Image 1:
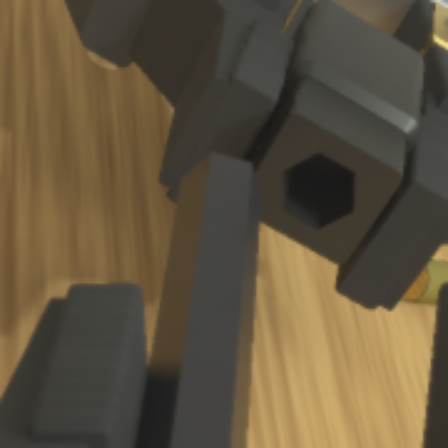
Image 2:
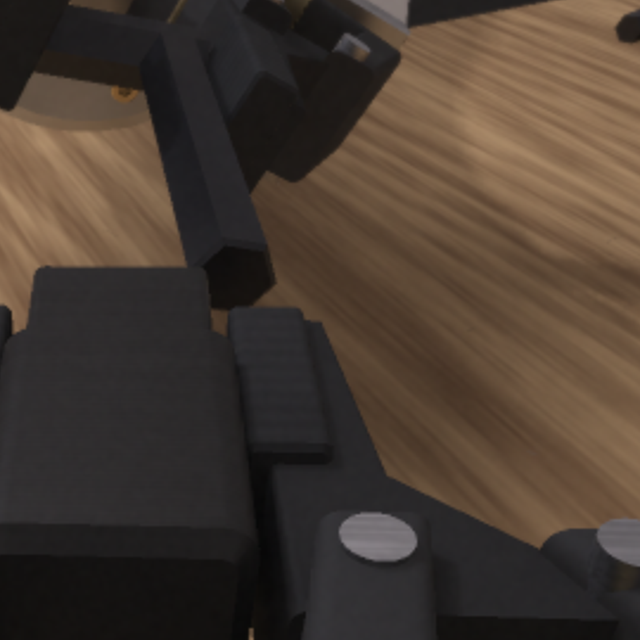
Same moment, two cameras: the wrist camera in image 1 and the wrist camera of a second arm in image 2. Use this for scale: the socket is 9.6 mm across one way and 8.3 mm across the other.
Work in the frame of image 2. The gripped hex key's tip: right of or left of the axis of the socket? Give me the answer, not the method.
right
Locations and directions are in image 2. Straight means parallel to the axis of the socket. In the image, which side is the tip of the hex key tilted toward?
Right
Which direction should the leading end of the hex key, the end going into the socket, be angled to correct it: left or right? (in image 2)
left
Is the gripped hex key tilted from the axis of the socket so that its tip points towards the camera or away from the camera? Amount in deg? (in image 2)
3° away
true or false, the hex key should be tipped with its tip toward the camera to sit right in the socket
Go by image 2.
true
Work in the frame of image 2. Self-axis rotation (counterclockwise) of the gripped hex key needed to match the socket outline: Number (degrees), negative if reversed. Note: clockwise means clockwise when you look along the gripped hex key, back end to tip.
-12
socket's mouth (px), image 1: (318, 192)
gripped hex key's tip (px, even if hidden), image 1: (221, 188)
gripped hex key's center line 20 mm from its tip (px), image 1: (211, 279)
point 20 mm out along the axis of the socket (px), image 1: (300, 274)
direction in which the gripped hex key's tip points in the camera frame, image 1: [0.10, -0.64, 0.76]
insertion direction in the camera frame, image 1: [0.20, -0.63, 0.75]
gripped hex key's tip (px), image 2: (233, 279)
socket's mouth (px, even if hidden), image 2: (118, 336)
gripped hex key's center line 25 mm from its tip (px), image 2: (199, 165)
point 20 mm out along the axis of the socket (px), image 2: (121, 236)
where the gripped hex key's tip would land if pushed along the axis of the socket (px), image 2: (241, 339)
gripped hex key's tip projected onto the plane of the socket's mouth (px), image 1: (236, 147)
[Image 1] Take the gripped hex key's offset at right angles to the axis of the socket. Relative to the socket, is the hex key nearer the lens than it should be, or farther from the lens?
Nearer
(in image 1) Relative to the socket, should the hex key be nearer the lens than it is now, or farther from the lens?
Farther
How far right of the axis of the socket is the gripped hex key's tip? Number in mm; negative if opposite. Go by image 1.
-10.5
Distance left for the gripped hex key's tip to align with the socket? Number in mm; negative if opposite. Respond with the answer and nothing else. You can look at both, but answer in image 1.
-10.5
